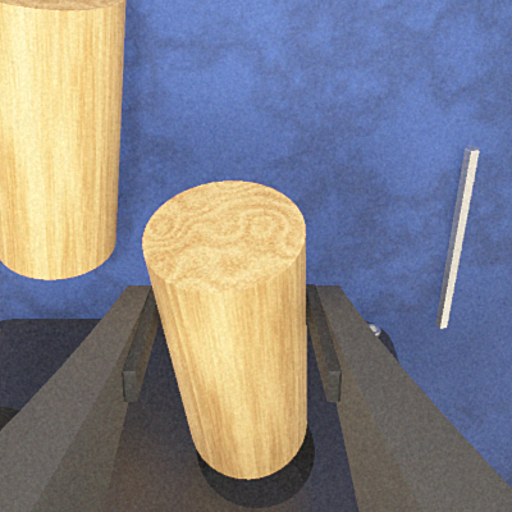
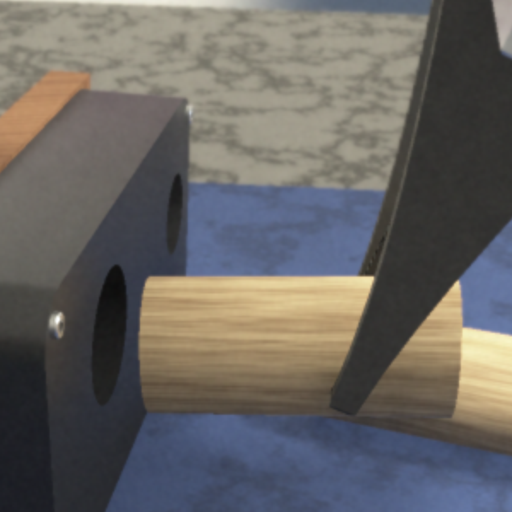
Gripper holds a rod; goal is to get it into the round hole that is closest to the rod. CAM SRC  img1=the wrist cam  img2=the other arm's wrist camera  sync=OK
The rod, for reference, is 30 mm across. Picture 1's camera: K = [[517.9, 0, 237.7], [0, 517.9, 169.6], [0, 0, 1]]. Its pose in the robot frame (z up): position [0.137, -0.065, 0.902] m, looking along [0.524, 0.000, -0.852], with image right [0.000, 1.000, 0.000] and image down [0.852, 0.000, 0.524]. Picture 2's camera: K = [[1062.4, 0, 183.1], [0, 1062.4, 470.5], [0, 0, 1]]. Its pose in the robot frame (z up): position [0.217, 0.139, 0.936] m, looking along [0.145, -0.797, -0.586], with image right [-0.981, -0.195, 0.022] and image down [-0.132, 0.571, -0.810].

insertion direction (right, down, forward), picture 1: [0.00, 0.85, 0.52]
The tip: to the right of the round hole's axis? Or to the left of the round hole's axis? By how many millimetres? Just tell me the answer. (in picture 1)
left, 2.0 mm
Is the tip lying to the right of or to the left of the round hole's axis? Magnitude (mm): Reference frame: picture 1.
left, 2.0 mm
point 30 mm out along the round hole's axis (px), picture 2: [245, 351]
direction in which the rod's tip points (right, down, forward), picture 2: [-0.99, -0.02, 0.12]
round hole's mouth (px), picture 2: [110, 335]
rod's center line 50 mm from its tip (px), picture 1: [231, 286]
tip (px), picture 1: [248, 416]
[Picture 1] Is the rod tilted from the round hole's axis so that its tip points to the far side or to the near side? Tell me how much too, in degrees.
far side, 5 degrees
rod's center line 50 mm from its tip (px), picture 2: [380, 347]
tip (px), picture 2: [150, 345]
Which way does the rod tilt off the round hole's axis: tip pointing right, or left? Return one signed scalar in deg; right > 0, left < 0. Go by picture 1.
4
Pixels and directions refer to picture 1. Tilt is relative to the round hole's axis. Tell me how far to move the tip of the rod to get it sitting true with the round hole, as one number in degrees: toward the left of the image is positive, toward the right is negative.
4°
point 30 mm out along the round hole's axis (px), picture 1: [257, 370]
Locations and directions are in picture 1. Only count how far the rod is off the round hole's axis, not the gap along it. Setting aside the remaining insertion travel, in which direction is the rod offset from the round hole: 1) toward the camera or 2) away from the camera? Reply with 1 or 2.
2
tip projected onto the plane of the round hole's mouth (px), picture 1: [248, 436]
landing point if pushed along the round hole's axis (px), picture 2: [112, 340]
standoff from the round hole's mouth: 8.6 mm
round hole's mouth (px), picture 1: [255, 444]
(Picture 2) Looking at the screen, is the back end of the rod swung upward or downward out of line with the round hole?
upward
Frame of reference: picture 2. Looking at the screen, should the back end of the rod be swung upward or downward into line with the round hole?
downward
